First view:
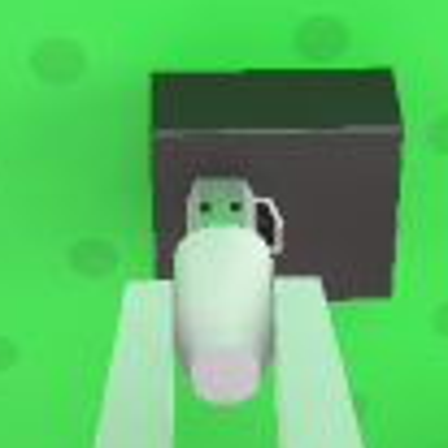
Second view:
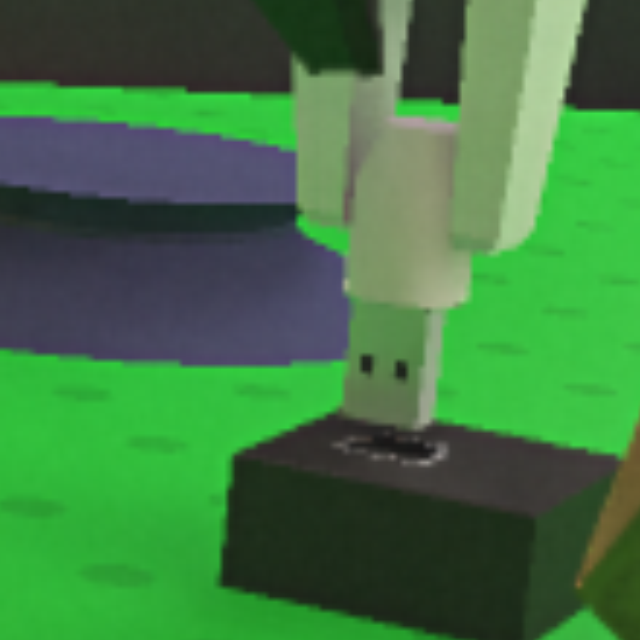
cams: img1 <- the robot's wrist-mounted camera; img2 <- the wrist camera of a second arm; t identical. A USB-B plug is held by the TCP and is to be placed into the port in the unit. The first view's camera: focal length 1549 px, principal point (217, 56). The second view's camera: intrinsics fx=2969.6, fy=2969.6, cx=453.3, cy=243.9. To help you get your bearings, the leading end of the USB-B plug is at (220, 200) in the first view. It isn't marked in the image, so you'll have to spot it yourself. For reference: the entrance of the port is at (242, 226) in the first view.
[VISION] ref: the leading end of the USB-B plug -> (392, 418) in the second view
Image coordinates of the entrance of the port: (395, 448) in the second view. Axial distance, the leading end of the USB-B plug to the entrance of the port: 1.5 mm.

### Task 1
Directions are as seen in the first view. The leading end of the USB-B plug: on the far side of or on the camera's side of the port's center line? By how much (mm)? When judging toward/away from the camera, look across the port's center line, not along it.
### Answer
camera's side, 5.4 mm
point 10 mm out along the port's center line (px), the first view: (245, 279)
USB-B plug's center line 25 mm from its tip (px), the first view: (224, 346)
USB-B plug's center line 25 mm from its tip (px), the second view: (419, 167)
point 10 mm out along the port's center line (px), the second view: (406, 347)
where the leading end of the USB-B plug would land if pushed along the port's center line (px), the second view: (390, 433)
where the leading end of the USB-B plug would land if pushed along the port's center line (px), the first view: (220, 193)
